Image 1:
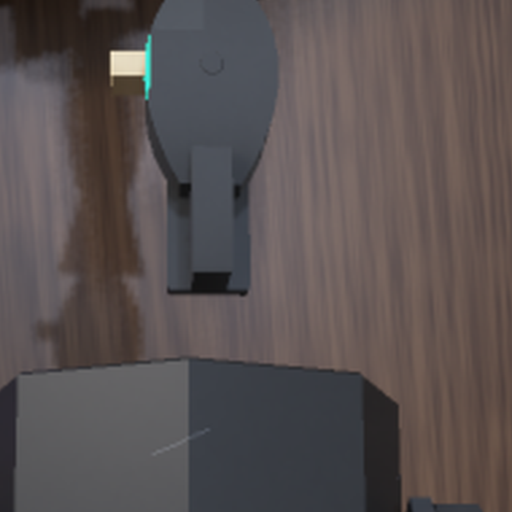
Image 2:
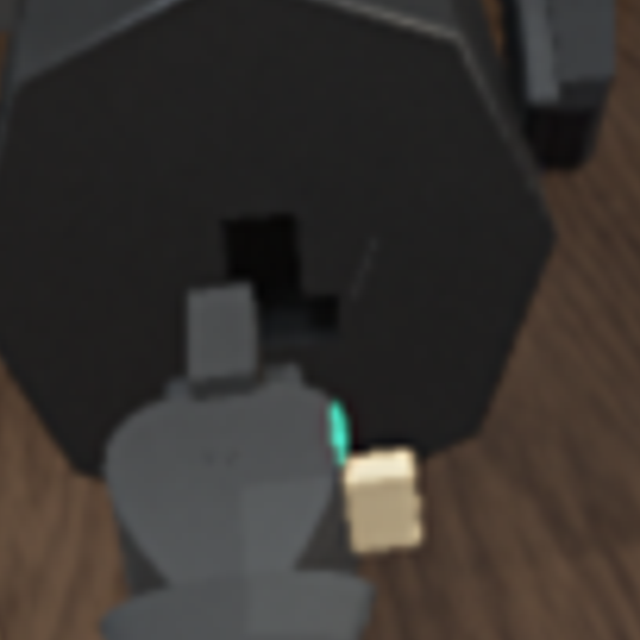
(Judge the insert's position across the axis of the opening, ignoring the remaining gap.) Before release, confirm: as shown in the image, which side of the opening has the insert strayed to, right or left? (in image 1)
Right

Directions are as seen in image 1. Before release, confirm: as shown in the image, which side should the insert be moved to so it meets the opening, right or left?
Left

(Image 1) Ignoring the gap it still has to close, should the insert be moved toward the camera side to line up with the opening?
No
